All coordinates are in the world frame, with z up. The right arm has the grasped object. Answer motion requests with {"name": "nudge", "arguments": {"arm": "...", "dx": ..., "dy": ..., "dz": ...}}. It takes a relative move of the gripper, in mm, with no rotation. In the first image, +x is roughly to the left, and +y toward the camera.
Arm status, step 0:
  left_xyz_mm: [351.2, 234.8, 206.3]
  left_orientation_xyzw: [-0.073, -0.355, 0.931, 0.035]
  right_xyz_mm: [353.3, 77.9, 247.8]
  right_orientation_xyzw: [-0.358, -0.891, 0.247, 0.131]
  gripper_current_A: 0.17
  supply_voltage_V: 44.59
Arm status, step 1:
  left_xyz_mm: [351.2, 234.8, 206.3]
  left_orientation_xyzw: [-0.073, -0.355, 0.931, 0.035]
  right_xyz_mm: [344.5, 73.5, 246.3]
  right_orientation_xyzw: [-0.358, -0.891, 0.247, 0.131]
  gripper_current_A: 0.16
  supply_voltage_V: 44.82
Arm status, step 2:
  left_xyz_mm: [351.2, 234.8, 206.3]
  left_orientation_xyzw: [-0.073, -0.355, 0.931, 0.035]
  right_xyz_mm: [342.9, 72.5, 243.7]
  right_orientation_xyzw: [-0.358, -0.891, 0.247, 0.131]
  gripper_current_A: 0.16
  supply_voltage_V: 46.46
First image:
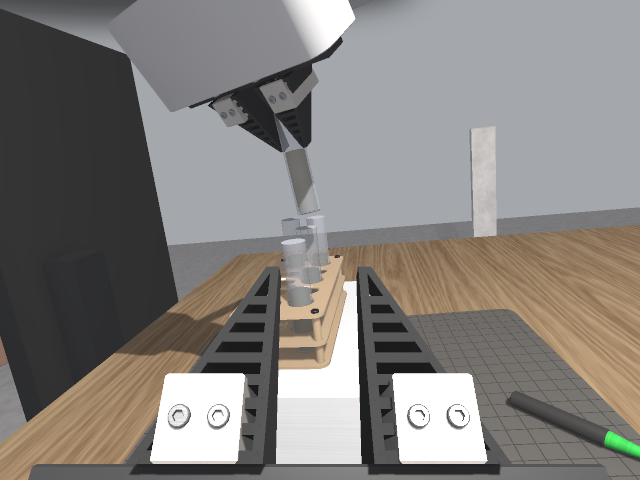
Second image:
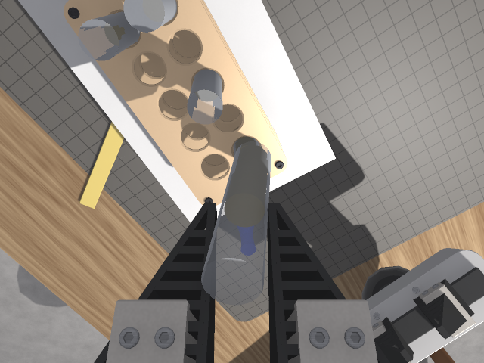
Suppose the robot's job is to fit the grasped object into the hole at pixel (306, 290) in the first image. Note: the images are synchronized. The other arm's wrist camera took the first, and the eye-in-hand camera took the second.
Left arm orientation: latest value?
[-0.073, -0.355, 0.931, 0.035]
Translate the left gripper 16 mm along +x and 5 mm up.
{"name": "nudge", "arguments": {"arm": "left", "dx": 16.0, "dy": 0.0, "dz": 5.0}}
